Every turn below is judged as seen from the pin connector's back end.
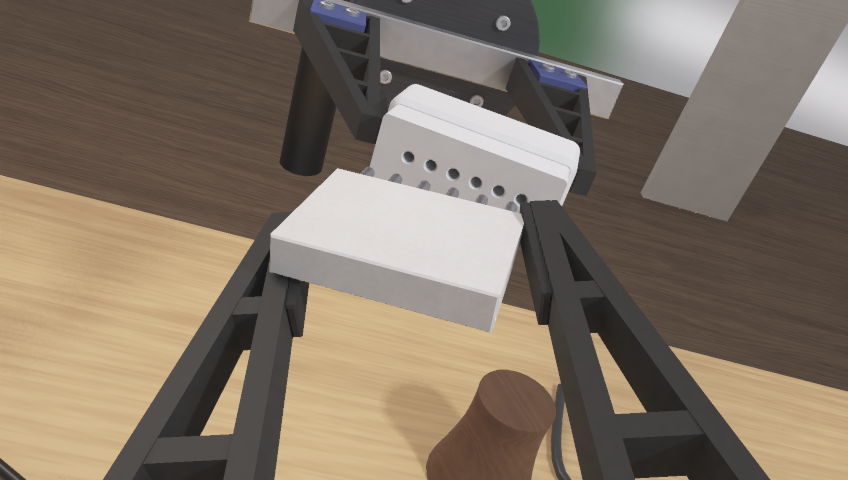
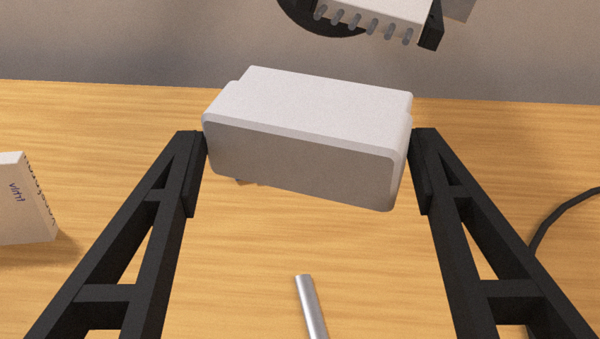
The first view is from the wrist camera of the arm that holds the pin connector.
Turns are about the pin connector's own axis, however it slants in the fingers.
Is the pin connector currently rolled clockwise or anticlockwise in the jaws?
clockwise
